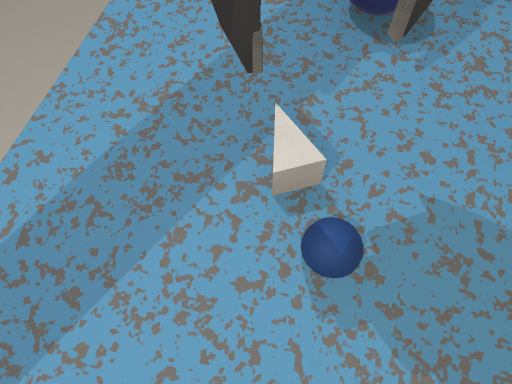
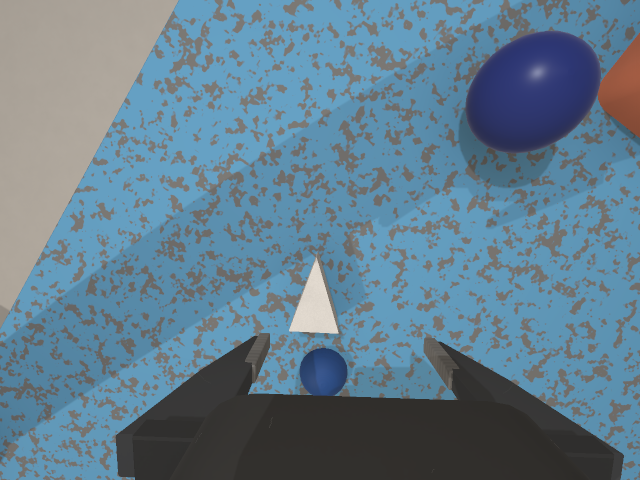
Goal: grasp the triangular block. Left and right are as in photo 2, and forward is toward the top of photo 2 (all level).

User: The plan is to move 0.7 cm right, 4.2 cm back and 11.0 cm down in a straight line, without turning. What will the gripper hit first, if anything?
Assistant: The triangular block
